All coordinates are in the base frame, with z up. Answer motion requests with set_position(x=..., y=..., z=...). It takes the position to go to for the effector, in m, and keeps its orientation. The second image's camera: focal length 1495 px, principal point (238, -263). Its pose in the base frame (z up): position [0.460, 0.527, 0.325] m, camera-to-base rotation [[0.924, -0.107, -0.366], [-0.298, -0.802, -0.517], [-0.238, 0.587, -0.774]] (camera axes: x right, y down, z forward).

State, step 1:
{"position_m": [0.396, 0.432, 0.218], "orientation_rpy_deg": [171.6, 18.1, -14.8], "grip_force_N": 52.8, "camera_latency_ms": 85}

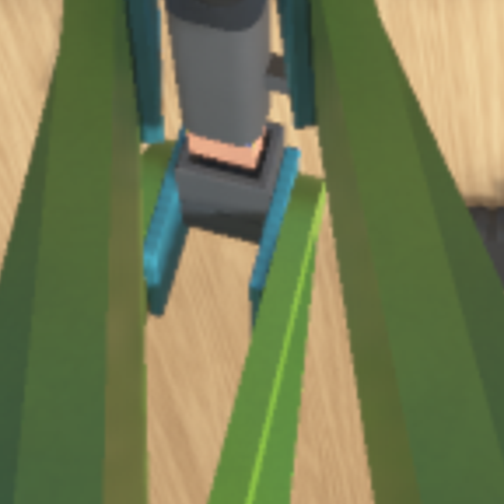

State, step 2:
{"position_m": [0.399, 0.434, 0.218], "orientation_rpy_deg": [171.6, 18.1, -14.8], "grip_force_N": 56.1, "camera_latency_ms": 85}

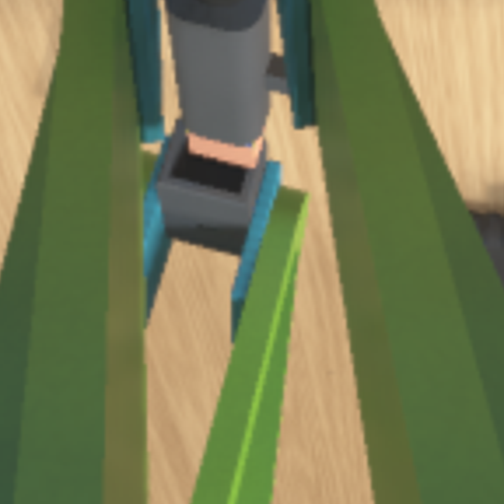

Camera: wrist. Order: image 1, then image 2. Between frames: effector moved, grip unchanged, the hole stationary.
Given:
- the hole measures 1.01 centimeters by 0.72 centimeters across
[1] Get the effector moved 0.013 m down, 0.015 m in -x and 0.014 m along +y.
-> set_position(x=0.384, y=0.448, z=0.205)

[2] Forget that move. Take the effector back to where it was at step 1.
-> set_position(x=0.396, y=0.432, z=0.218)
